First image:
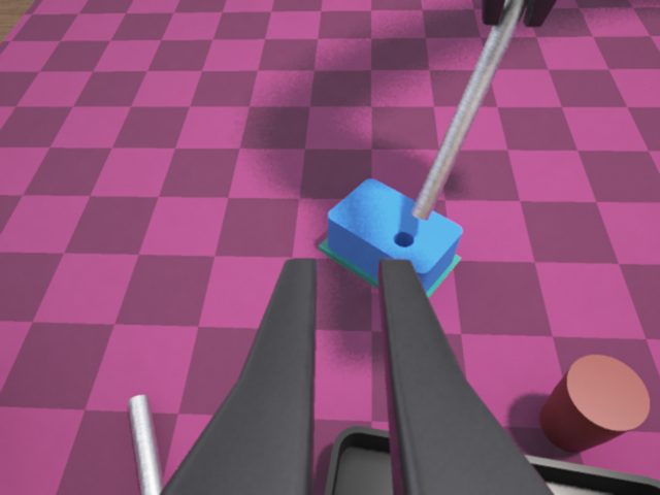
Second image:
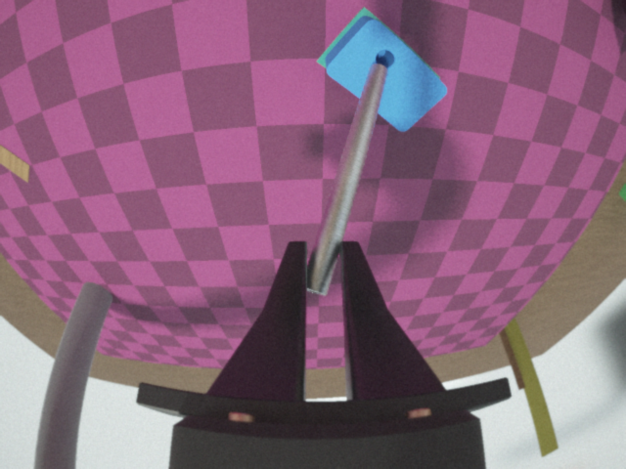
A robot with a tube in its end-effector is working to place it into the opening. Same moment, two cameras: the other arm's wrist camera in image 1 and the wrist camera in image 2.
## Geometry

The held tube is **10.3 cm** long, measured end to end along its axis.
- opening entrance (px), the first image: [403, 239]
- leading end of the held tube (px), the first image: [419, 216]
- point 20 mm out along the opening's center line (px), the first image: [409, 210]
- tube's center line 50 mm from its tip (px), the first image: [465, 113]
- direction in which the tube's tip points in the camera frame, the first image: [-0.33, 0.86, 0.39]
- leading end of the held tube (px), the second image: [378, 71]
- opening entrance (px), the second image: [385, 59]
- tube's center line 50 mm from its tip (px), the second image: [354, 154]
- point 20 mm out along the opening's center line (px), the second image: [394, 69]
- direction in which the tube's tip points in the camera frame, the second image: [0.30, -0.92, 0.25]
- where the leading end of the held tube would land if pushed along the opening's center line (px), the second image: [373, 64]
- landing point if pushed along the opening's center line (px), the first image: [415, 234]
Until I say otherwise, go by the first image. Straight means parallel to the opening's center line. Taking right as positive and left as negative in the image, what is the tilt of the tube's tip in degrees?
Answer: -12°
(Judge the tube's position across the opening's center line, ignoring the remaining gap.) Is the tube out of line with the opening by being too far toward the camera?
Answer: No
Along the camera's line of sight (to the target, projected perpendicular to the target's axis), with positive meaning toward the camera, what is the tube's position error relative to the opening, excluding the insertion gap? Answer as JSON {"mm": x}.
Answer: {"mm": -4}
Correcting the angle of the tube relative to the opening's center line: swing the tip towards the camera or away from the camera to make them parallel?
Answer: away
